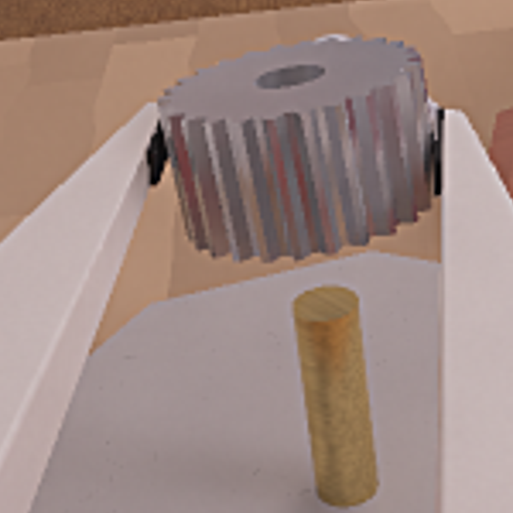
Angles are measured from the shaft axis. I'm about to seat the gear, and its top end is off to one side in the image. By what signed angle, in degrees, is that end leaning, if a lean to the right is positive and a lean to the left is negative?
-4°

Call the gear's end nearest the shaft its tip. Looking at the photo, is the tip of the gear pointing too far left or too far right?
It's pointing too far right.

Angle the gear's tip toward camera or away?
away

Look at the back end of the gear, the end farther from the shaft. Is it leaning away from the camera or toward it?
Away

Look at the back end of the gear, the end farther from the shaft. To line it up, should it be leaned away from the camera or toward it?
Toward it
